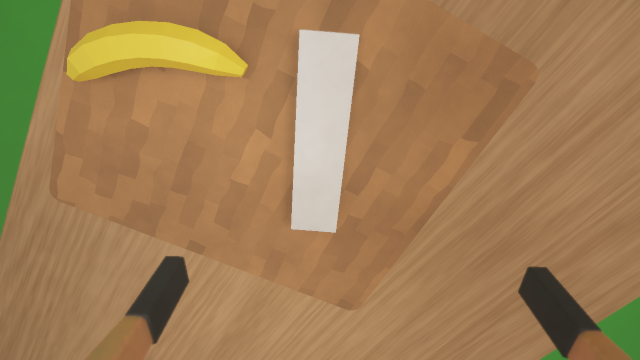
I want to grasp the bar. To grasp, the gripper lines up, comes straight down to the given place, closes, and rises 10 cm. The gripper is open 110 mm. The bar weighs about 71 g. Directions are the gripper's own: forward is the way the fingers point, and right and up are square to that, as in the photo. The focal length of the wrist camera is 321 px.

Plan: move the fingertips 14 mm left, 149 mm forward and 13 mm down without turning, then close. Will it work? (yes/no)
no
